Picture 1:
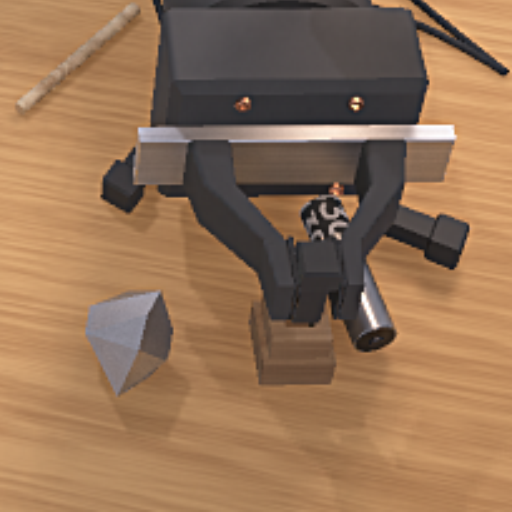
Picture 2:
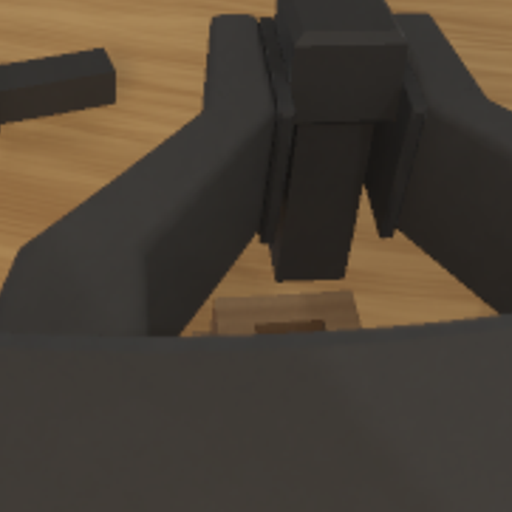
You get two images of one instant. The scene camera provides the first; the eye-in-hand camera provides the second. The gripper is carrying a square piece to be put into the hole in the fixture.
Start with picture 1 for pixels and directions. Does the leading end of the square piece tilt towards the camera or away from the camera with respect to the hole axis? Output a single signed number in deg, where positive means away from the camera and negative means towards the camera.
5
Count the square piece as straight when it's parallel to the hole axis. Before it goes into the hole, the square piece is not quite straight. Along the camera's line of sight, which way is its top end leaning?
Toward the camera
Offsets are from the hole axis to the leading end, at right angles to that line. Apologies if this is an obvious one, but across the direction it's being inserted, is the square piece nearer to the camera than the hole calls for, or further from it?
nearer
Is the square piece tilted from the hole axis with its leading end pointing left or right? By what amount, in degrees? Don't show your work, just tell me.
2° left
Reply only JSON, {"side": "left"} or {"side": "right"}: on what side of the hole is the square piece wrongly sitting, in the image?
{"side": "right"}
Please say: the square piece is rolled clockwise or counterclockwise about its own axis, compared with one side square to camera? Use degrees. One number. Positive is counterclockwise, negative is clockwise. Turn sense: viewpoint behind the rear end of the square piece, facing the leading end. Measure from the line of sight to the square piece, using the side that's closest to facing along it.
23
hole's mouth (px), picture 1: x=298, y=314
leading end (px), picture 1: x=303, y=310
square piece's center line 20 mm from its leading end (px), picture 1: x=313, y=279
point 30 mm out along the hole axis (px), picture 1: x=310, y=259
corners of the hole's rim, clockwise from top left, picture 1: x=281, y=301, x=310, y=300, x=315, y=327, x=285, y=327
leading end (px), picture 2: x=304, y=257
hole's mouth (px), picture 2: x=294, y=349
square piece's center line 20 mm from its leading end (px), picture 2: x=326, y=123
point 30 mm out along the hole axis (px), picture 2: x=332, y=180
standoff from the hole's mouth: 11.4 mm
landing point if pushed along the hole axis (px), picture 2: x=292, y=314
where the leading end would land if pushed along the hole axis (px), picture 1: x=299, y=330
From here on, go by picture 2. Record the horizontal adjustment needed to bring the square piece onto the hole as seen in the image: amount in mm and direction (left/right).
1.3 mm right
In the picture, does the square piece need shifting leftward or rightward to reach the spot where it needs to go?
It needs shifting rightward.
